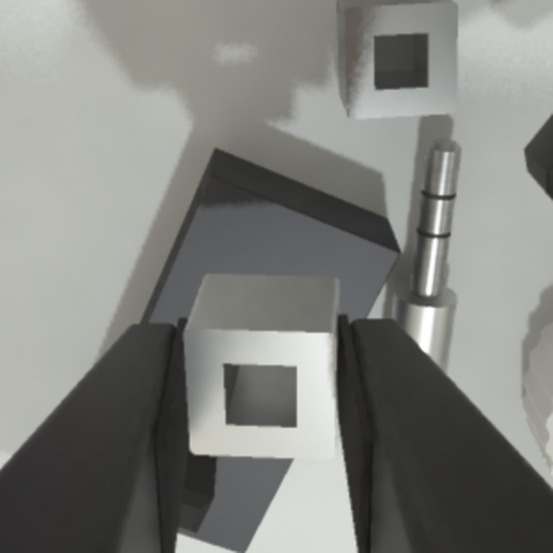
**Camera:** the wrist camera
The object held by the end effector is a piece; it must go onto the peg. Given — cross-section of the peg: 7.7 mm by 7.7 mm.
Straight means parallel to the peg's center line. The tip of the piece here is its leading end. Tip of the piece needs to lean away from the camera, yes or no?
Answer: Yes
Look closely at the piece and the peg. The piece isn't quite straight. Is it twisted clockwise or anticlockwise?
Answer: anticlockwise
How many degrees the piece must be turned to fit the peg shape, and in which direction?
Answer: 24.2° clockwise
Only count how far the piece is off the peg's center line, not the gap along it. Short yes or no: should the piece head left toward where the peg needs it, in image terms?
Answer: Yes
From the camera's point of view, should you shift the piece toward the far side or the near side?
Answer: The far side
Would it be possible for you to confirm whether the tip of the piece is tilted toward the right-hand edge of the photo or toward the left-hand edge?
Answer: It is tilted toward the right-hand edge.
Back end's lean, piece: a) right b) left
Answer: b
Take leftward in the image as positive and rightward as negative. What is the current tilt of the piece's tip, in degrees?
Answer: -6.0°
